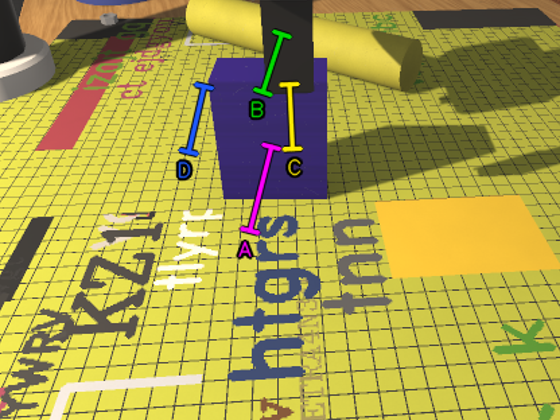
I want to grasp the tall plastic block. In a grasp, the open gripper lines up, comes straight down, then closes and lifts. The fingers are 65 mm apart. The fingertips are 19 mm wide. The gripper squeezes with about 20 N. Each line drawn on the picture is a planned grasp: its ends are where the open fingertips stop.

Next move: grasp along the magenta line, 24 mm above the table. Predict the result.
A finger hits the tall plastic block on the way in.
